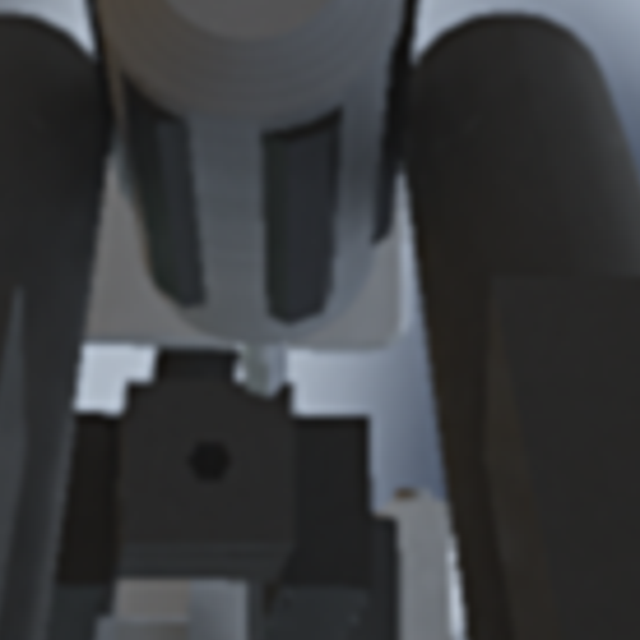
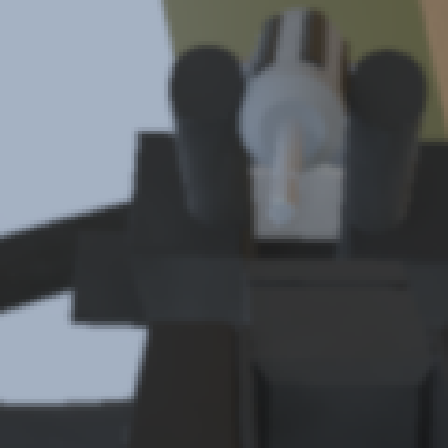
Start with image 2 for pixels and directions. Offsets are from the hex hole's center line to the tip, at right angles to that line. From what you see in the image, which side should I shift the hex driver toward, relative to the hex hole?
The right
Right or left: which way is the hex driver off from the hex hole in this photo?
It's off to the left.
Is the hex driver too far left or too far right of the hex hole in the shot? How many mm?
Left, 2 mm
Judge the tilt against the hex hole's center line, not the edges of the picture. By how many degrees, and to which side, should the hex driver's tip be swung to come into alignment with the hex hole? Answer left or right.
5 degrees, right
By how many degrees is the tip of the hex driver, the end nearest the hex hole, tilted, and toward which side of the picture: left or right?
5° to the left
